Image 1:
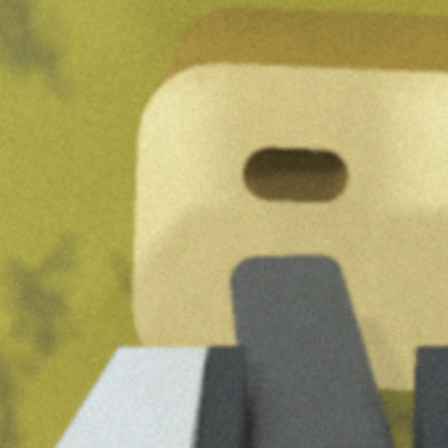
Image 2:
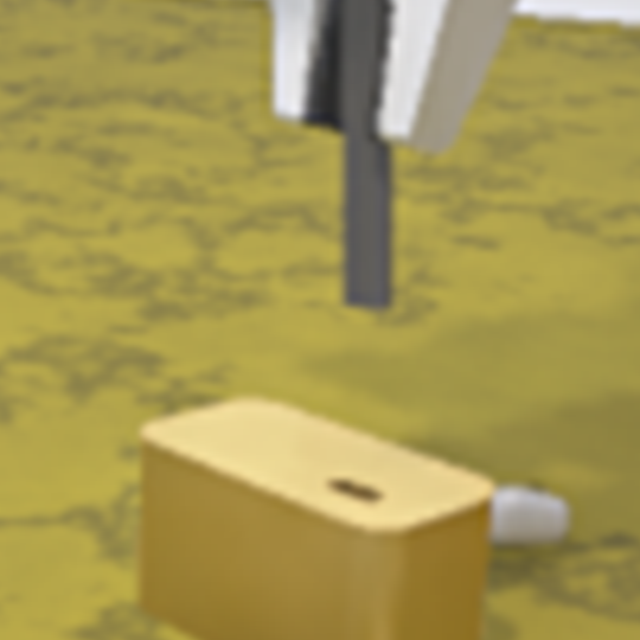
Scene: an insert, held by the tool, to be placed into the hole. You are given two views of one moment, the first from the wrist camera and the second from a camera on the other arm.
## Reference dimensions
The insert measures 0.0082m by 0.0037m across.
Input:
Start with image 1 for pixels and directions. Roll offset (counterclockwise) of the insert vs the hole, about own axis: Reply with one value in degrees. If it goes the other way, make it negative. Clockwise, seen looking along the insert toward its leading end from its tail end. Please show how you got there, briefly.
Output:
Across its leading end, its midline runs from (230, 282) to (343, 278)
Matched to the hole, that would run from (230, 279) to (343, 280)
So it's rolled about 2° counterclockwise
Answer: 2

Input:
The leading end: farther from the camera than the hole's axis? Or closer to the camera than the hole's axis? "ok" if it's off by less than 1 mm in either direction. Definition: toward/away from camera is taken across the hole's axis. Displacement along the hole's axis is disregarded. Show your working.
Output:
Image 1: leading end at (286, 280), hole at (295, 175)
Image 2: leading end at (368, 306), hole at (355, 490)
Let g be the gap along the axis, d the offset away from image 1's camera, and s the offset to the right in image 1
s ≈ 0.0 mm
In image 1 it looks 7.5 mm out along the axis: 0.26 g + 0.96 d = 7.5
In image 2 it looks 25.6 mm out along the axis: 0.93 g + 0.26 d + 0.25 s = 25.6
Solving: g = 27.4 mm, d = 0.4 mm
Answer: ok

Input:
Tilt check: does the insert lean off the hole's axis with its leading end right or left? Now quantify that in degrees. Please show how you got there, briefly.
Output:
Leading end at (286, 280)
20 mm back along its center line: (309, 395)
If it were straight, that would be at (277, 390)
The difference has a component of 33.0 px right
At about 16.65 px/mm, that's 33.0 / 16.65 = 2.0 mm
Its tail end leans asin(2.0 / 20) = 6° that way, so its leading end points left
Answer: left, 6°

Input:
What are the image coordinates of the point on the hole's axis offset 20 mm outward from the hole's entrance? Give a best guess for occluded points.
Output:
(289, 245)

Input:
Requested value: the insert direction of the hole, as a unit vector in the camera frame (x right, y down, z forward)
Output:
[-0.03, -0.09, 1.00]

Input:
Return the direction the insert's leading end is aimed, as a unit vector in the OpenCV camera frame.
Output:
[-0.12, -0.11, 0.99]

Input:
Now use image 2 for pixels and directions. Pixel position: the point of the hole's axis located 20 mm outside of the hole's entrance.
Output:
(363, 357)

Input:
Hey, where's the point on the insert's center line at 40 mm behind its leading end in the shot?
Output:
(367, 12)

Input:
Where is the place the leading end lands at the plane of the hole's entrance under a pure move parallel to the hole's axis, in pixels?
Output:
(356, 490)

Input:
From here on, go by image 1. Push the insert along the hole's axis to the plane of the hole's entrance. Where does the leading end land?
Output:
(295, 177)
